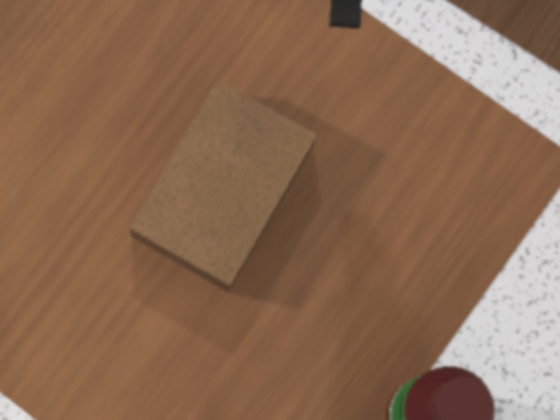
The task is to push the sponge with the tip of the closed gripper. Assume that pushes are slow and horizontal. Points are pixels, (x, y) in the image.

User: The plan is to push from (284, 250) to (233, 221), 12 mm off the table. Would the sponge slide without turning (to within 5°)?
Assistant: No
